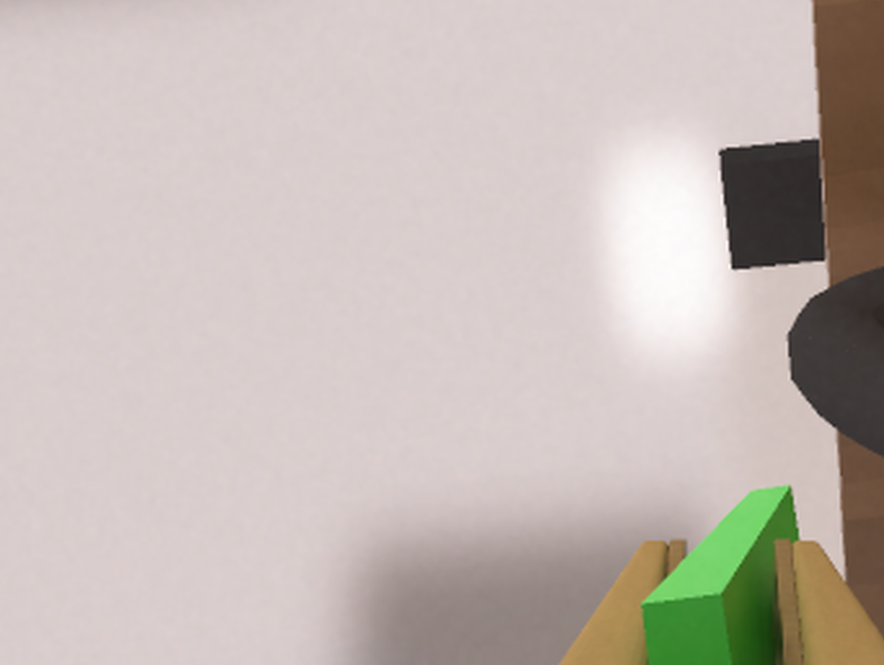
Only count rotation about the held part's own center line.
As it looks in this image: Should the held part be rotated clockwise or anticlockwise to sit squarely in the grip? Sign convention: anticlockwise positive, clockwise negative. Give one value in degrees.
-8.8

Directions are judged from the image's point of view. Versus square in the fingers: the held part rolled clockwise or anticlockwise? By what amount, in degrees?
anticlockwise, 8.8°

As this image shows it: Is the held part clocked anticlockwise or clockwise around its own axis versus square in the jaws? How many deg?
anticlockwise, 8.8°
